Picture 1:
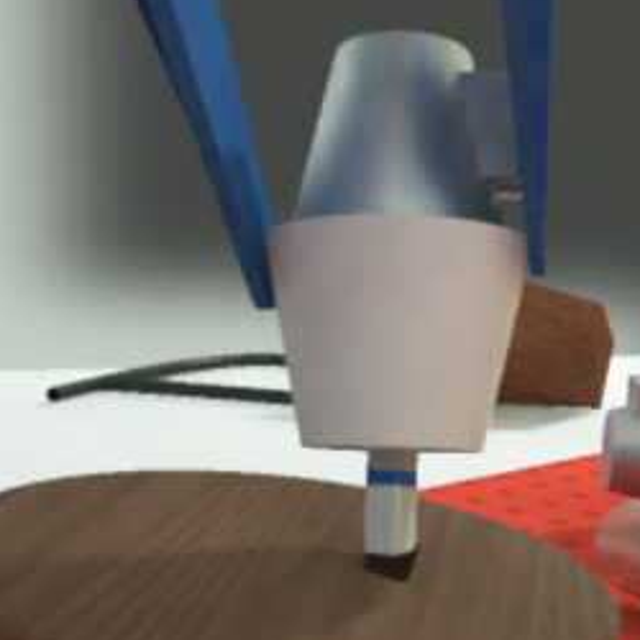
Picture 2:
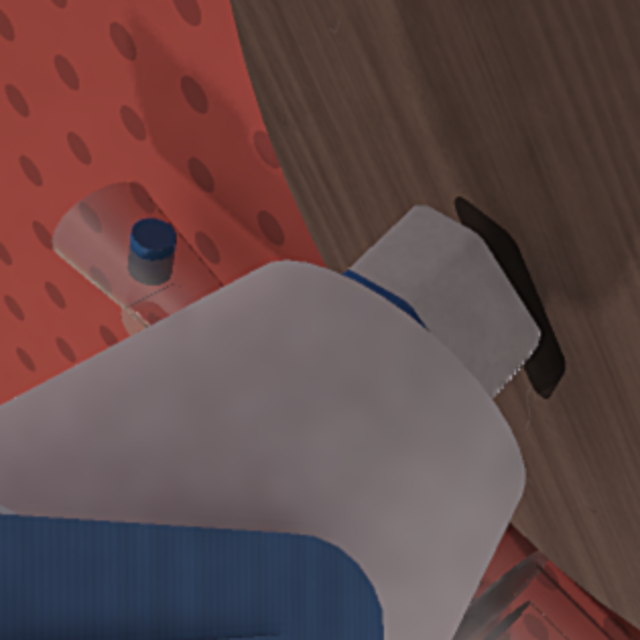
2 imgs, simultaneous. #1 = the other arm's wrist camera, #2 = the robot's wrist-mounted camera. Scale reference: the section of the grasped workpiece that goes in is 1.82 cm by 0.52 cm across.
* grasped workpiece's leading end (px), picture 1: [388, 551]
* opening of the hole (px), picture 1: [389, 558]
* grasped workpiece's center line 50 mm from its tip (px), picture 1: [399, 203]
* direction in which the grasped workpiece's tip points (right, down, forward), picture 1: [-0.03, 1.00, 0.02]
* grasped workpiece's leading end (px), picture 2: [492, 285]
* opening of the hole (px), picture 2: [517, 302]
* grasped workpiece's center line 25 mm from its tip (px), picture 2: [304, 482]
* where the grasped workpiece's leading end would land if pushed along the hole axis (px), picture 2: [508, 276]
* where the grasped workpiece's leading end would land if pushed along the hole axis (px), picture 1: [386, 563]

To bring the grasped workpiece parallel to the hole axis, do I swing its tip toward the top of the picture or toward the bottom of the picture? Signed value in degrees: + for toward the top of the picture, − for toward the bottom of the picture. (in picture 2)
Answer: -15

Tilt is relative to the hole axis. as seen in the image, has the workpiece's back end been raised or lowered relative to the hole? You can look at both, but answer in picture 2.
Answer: it's been lowered.

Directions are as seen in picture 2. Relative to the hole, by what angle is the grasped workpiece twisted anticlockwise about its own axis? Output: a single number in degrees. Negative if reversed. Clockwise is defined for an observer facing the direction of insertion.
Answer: -4

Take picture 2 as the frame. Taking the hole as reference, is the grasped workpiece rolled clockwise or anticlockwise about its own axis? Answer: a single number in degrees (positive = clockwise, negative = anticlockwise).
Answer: 4

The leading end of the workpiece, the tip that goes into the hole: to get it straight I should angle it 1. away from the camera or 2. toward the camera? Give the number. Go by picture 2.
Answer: 2

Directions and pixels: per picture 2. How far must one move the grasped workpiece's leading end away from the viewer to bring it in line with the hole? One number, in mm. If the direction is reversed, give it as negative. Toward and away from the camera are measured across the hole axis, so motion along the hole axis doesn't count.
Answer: 0.9

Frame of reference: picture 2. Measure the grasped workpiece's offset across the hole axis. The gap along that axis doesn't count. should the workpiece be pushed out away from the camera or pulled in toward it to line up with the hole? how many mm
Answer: pushed out away from the camera, 0.9 mm

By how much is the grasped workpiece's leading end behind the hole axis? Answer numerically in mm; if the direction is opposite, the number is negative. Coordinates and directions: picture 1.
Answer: -2.5

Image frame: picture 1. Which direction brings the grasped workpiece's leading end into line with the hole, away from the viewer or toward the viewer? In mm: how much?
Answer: away, 2.5 mm
